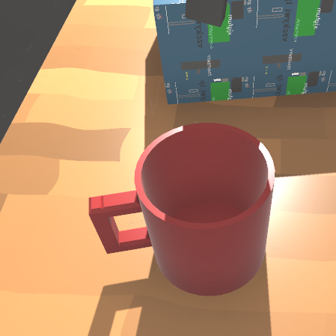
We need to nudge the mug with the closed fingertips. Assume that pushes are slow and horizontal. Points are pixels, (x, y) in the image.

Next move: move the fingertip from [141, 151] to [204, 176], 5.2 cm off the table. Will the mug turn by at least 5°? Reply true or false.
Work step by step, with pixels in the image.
In the image, it goes mostly right.
The center of mass is at [198, 219]. Projected to the push's height, it's at [196, 200].
The push's line passes above the center of mass.
Pushing right, above the center of mass, turns it clockwise.
Answer: true
